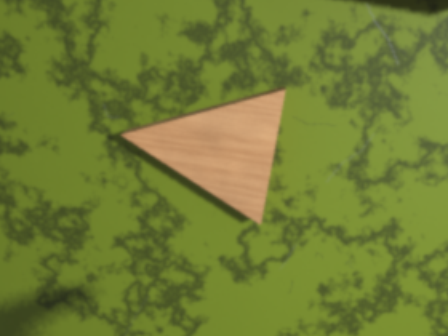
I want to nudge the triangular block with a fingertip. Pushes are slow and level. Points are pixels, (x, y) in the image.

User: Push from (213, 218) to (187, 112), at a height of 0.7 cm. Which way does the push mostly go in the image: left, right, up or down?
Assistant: up

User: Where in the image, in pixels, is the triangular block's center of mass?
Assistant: (223, 149)

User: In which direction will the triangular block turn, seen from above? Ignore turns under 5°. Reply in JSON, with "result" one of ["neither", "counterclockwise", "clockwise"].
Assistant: {"result": "clockwise"}
